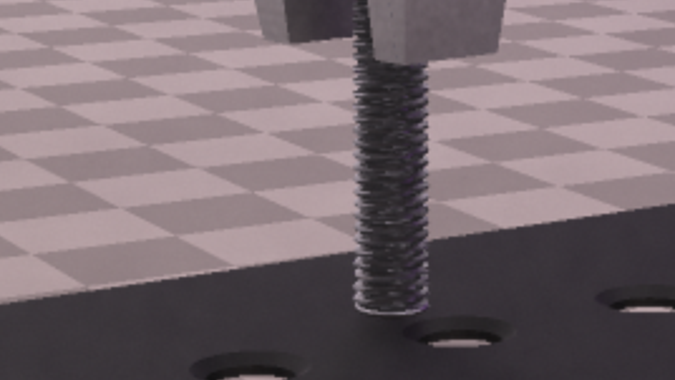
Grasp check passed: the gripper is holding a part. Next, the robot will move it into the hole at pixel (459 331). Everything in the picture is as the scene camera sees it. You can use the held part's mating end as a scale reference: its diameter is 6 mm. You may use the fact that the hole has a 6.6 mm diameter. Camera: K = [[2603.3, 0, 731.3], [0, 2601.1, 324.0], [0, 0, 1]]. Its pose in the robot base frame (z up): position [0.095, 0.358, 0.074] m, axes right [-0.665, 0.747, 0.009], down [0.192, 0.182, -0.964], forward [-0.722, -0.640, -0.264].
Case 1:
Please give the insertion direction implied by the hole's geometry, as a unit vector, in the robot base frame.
[0.00, 0.00, -1.00]
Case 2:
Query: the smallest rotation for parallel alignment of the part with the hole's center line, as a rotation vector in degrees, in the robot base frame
[2, 0, 0]
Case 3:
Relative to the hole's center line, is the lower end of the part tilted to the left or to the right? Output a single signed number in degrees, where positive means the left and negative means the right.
+1
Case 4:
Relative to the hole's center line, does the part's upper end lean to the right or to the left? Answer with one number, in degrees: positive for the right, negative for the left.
+1
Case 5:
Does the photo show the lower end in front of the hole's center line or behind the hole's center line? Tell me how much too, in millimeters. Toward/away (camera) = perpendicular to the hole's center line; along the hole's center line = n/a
behind, 3.6 mm
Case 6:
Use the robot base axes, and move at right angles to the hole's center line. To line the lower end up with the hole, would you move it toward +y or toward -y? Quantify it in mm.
+y, 6.2 mm
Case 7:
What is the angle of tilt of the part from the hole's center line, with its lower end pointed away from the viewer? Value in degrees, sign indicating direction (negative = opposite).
+2
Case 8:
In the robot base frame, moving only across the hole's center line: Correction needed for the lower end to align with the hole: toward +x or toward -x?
-x
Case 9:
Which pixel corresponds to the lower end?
[391, 308]
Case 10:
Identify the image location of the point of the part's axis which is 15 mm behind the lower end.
[391, 121]
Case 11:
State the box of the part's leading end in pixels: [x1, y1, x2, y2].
[354, 297, 428, 318]
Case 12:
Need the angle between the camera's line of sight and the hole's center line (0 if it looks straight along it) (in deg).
75°
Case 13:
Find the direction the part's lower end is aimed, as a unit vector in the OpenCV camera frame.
[-0.03, 0.96, 0.29]
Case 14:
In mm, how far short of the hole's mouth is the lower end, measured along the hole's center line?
1.0 mm
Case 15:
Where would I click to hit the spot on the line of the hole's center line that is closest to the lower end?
[459, 318]
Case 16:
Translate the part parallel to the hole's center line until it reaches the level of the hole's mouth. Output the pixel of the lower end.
[391, 320]
